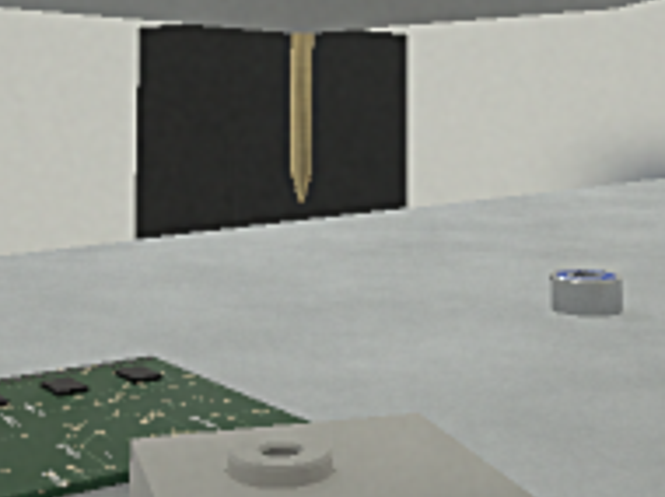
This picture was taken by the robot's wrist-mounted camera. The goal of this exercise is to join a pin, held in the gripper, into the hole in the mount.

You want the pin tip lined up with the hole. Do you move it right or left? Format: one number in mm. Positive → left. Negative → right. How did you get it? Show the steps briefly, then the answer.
Bottom at (301,202), hole at (280,449)
Gap along the axis ≈ 21.3 mm
Pushed straight in, it lands at (300,440)
Its miss has a component of 19.8 px right
Scale that way ≈ 11.18 px/mm
Offset = 19.8 / 11.18 = 1.8 mm
So: 1.8
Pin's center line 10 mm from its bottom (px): (301,94)
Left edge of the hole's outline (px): (261,449)
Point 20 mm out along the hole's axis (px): (281,219)
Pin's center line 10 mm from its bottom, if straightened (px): (301,94)
